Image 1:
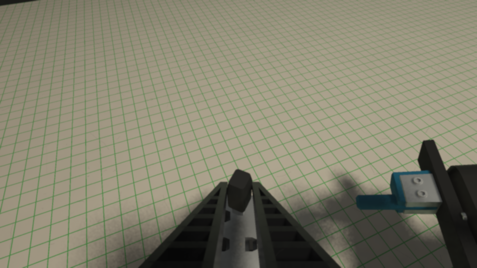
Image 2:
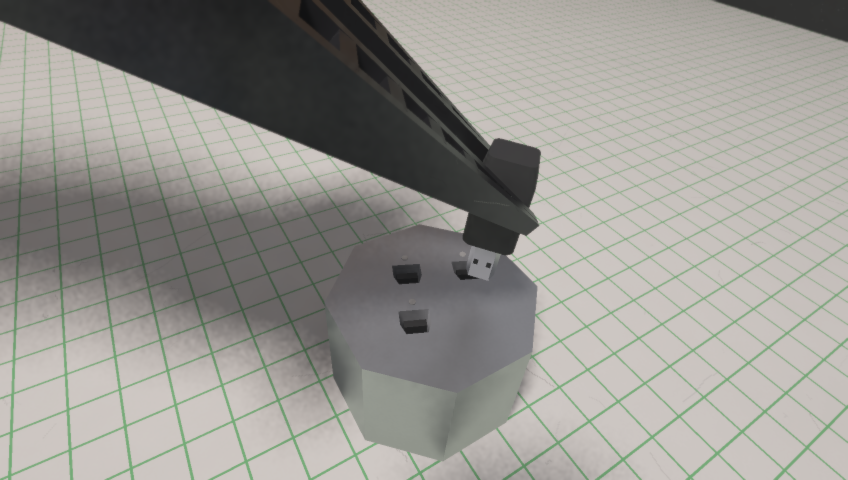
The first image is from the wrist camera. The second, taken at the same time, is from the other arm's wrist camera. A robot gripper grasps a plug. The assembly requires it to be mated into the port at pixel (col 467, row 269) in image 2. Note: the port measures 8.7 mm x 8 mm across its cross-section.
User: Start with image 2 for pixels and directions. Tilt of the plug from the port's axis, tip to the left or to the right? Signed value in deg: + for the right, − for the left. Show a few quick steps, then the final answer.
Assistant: Tip at (480, 269)
30 mm back along its center line: (506, 180)
If it were straight, that would be at (498, 180)
The difference has a component of 8.7 px to the right
At about 4.27 px/mm, that's 8.7 / 4.27 = 2.0 mm
Its rear end leans asin(2.0 / 30) = 4° that way, so its tip points to the left
So: -4
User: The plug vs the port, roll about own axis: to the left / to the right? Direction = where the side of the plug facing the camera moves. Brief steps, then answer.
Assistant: Across its tip, its midline runs from (466, 265) to (494, 273)
Matched to the port, that would run from (466, 269) to (493, 269)
So it's rolled about 25° to the left
So: left
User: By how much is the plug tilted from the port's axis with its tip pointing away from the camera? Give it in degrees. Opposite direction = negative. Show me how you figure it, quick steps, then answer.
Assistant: If it were straight, the plug would be seen about 45° from end-on
It's seen about 47° from end-on
Its rear end leans 47 - 45 = 2° further from the camera, so its tip points nearer to the camera
So: -2
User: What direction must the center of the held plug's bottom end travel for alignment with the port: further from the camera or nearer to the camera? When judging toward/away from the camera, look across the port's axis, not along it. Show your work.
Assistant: Image 2: tip at (480, 269), port at (467, 269)
Image 1: tip at (239, 209), port at (224, 215)
Let g be the gap along the axis, d the offset away from image 2's camera, and s the offset to the right in image 2
s ≈ 3.7 mm
In image 2 it looks 0.7 mm out along the axis: 0.71 g + 0.71 d - 0.01 s = 0.7
In image 1 it looks 10.5 mm across the axis (right is positive): -0.86 d + 0.51 s = 10.5
Solving: g = 11.1 mm, d = -10.0 mm
So: further
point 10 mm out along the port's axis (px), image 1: (223, 210)
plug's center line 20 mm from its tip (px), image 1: (239, 194)
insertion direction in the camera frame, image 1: [0.00, 0.64, 0.77]
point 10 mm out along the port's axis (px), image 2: (471, 246)
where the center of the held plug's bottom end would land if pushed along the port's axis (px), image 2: (474, 296)
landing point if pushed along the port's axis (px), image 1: (239, 216)
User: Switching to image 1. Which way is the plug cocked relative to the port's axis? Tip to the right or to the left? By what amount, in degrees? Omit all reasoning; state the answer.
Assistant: 0 degrees
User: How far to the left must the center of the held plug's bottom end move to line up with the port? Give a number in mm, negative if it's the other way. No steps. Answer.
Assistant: +10.6
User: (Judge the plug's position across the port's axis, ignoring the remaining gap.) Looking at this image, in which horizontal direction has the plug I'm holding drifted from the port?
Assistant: To the right.
